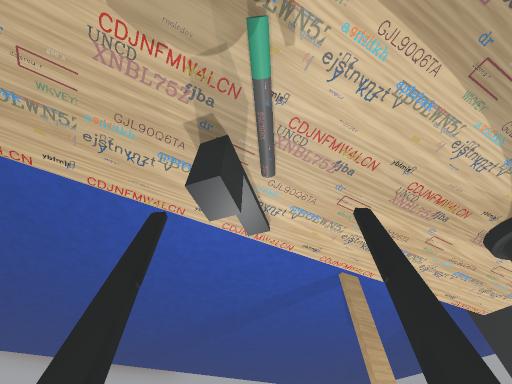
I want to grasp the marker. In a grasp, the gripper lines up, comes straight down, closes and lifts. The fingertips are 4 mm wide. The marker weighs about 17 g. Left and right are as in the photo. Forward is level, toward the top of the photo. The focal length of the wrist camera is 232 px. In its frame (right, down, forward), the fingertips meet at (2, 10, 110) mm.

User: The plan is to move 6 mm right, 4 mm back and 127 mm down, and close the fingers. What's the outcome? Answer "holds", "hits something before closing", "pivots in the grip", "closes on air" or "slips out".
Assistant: slips out

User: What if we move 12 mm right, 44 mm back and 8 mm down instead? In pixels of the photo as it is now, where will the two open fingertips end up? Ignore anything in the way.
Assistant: (206, 255) and (349, 252)

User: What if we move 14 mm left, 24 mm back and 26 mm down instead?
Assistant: (165, 211) and (307, 208)

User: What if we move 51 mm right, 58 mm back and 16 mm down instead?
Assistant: (268, 256) and (398, 254)

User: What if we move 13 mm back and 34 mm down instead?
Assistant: (187, 189) and (330, 186)
